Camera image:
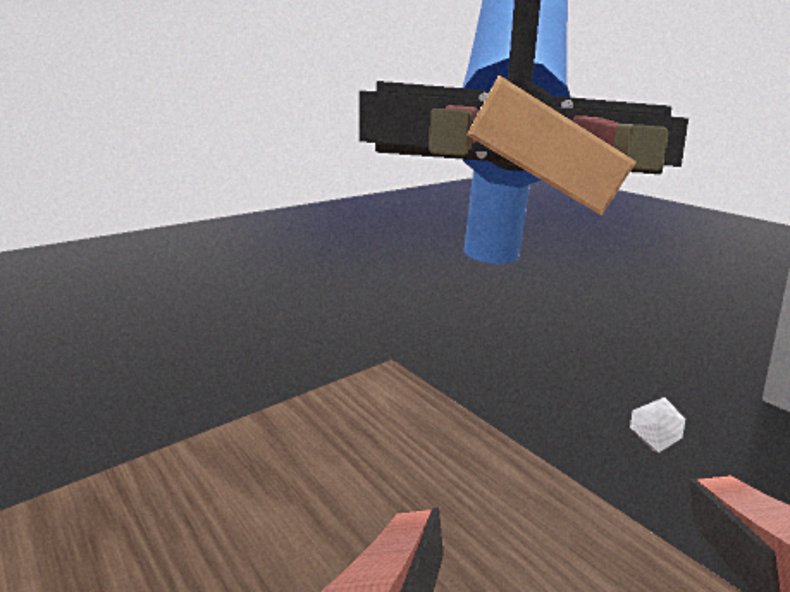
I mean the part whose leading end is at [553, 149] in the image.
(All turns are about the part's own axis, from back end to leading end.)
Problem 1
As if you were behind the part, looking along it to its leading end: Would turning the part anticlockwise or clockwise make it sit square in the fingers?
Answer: Clockwise
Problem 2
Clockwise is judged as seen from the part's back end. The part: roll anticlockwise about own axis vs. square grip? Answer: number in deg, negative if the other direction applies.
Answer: 26
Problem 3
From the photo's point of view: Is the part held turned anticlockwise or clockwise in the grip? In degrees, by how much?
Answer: Clockwise, 26°
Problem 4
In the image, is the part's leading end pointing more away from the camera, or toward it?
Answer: Toward
